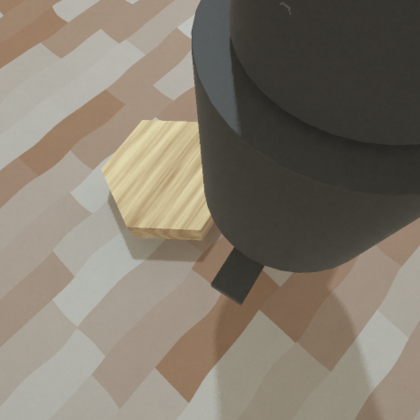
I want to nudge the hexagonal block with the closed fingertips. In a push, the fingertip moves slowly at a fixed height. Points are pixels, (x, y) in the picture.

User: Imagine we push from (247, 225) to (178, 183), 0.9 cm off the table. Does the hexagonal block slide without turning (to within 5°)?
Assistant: Yes.
